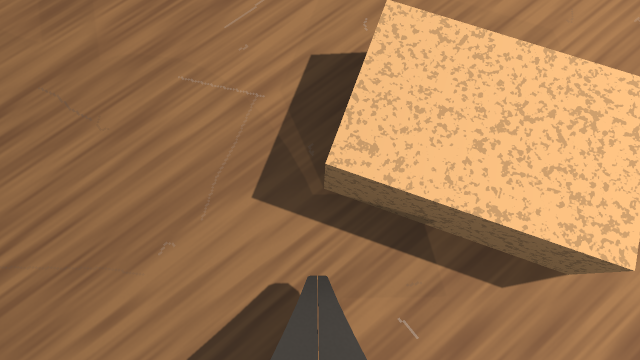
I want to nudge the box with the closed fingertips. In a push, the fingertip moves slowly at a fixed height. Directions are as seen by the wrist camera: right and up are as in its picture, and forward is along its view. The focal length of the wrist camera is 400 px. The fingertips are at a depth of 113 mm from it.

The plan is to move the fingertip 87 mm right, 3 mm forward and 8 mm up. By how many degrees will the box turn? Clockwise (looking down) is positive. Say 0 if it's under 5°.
-10

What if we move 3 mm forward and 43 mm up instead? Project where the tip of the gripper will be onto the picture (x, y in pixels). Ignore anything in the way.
(317, 129)

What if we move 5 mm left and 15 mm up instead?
(300, 228)
